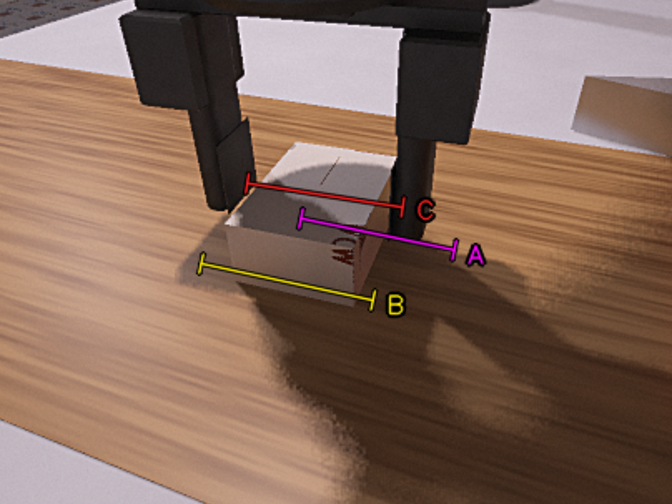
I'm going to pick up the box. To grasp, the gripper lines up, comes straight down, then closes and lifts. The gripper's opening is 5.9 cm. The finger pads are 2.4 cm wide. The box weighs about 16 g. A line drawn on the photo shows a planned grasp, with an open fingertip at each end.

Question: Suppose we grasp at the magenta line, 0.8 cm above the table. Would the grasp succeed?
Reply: No
